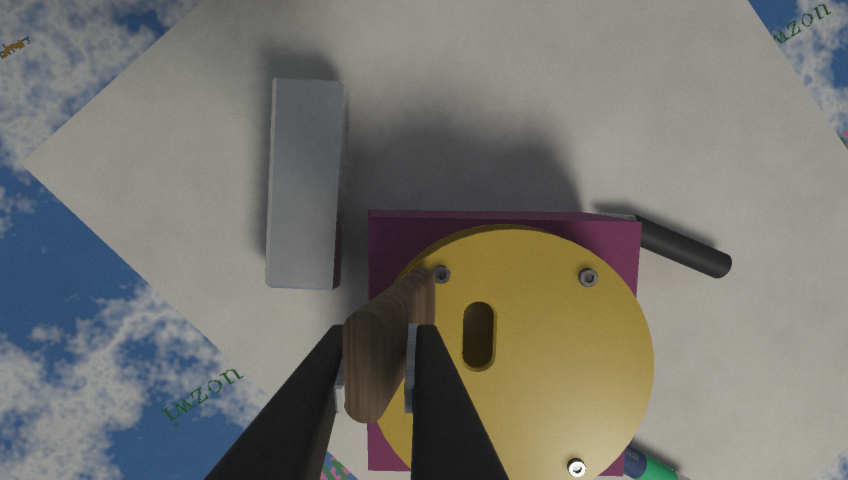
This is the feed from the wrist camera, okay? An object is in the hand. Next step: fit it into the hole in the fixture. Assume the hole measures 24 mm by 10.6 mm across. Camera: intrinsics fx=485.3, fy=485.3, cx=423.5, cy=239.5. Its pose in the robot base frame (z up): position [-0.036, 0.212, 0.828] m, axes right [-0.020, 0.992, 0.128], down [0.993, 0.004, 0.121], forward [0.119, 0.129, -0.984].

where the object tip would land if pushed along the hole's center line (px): (422, 296)
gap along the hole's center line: 4.2 mm
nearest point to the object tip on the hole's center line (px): (479, 339)
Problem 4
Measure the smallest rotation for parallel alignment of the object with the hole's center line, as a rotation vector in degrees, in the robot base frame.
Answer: [-9, 3, 0]
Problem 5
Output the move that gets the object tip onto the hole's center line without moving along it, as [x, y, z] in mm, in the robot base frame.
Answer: [13.5, 19.3, 2.6]
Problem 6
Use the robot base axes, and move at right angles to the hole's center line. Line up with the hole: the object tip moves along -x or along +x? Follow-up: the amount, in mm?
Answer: 13.5 mm +x
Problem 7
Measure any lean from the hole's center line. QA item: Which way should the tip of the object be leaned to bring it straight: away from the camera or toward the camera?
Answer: The tip should be leaned 5° toward the camera.
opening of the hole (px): (478, 336)
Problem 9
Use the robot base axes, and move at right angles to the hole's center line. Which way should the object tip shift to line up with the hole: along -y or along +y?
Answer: +y
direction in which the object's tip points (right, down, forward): [0.16, -0.06, 0.99]
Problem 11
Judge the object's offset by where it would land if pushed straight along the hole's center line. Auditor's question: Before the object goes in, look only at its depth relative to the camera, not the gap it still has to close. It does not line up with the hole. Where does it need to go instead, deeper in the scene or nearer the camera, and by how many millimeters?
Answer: Deeper in the scene, 17.0 mm
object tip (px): (422, 299)
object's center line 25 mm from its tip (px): (408, 315)
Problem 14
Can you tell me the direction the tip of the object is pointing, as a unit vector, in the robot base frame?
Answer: [0.05, 0.28, -0.96]
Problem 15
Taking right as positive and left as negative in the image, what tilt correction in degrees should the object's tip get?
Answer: -8°
